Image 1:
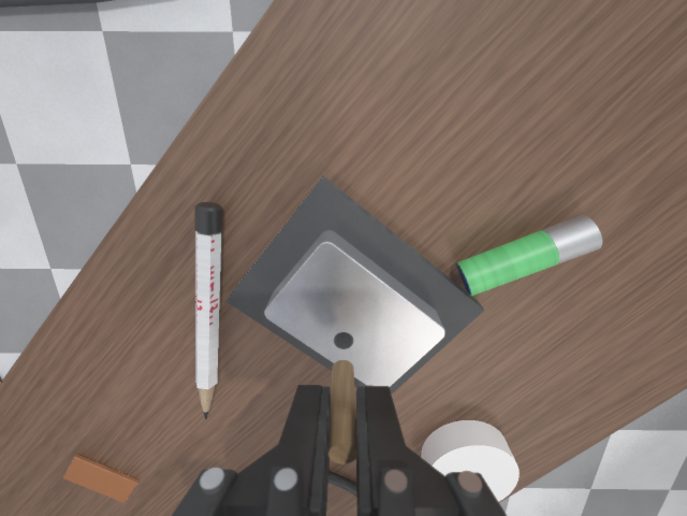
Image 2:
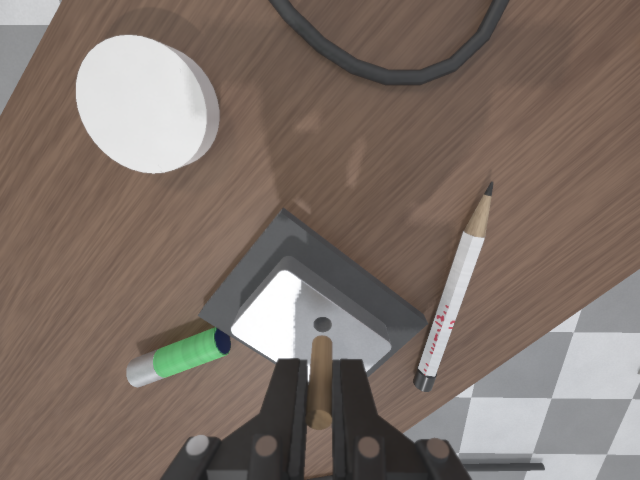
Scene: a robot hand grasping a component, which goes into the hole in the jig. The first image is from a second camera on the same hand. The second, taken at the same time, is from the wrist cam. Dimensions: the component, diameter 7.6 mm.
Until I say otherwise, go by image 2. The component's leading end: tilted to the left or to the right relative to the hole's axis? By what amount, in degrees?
Right, 1 degree
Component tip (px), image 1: (342, 368)
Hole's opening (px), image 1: (343, 340)
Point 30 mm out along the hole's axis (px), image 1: (341, 400)
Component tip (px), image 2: (322, 343)
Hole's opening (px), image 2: (322, 324)
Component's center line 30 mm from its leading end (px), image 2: (318, 413)
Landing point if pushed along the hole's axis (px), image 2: (322, 321)
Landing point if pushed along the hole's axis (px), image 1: (343, 344)
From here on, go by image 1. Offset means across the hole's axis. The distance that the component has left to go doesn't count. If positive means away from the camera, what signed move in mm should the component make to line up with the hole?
-2 mm
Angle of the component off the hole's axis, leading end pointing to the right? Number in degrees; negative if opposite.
-1
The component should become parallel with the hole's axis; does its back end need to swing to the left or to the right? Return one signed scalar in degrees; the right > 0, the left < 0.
-1
